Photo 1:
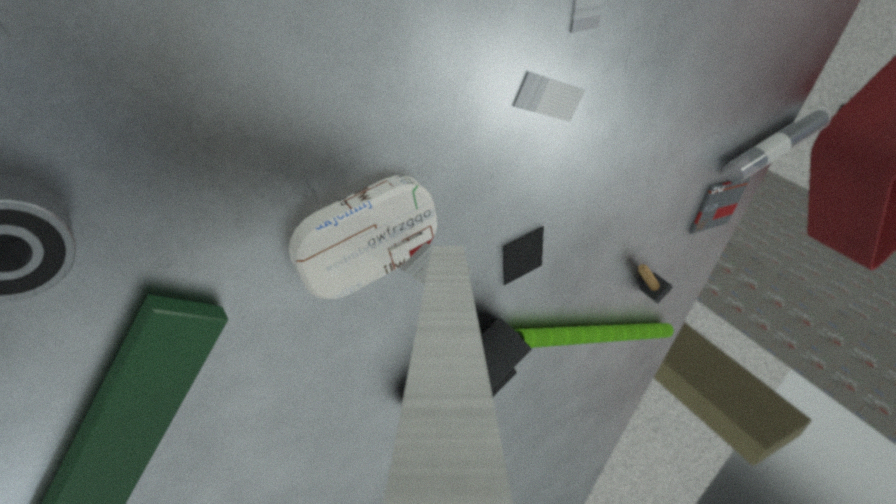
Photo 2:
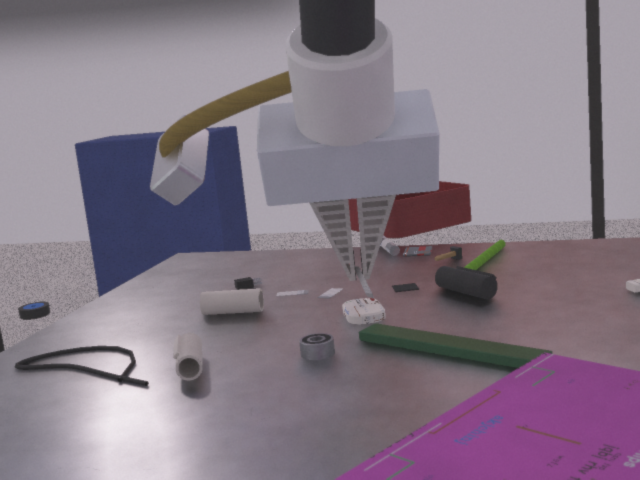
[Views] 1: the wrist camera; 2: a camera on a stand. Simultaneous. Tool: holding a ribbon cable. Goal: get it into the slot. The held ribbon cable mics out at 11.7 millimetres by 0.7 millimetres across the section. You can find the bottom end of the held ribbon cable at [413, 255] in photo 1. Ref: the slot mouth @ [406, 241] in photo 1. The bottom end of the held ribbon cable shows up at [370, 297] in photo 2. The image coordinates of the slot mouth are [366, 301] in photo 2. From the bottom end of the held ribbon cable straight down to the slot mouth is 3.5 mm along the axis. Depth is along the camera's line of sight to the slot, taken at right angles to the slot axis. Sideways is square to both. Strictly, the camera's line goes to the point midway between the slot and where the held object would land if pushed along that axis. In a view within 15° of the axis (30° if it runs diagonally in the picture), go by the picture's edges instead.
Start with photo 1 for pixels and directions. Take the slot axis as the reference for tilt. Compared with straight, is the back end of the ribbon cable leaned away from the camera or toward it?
Toward the camera
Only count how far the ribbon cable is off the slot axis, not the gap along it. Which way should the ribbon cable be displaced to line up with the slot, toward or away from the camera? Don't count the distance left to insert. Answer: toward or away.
toward
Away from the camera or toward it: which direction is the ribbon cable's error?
Away from the camera.
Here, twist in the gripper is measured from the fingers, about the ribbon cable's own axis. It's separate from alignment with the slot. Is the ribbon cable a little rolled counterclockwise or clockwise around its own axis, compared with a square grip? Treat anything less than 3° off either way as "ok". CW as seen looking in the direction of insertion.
counterclockwise
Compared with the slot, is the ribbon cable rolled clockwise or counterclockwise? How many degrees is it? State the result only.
counterclockwise, 16.9°
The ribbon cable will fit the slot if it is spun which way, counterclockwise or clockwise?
clockwise
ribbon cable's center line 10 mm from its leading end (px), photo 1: [427, 264]
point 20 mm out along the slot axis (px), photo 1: [439, 277]
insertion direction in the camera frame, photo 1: [-0.53, -0.54, 0.65]
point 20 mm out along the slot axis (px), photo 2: [364, 278]
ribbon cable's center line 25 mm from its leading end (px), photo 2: [357, 270]
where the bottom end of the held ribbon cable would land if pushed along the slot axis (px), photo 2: [370, 301]
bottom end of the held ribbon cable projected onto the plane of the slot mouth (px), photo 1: [407, 249]
